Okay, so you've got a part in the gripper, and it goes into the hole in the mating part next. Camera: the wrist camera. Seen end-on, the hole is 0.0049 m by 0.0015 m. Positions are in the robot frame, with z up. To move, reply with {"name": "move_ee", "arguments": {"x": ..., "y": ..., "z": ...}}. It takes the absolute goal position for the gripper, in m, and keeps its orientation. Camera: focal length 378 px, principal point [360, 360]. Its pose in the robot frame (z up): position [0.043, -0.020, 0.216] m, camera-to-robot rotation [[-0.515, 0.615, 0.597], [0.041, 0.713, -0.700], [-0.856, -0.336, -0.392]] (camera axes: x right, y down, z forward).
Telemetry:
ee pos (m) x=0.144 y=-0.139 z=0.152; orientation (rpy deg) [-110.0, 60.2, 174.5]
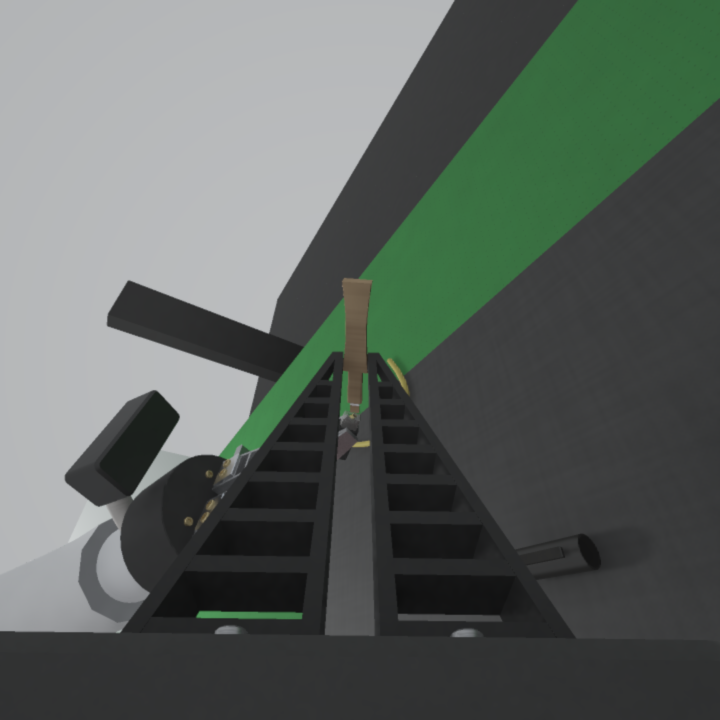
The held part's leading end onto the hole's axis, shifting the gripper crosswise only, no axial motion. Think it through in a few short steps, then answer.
Now at x=0.144 y=-0.139 z=0.152
Move by x=0.001 y=-0.009 z=-0.003
x: 0.144 + 0.001 = 0.145
y: -0.139 - 0.009 = -0.148
z: 0.152 - 0.003 = 0.149
=> {"name": "move_ee", "arguments": {"x": 0.145, "y": -0.148, "z": 0.149}}
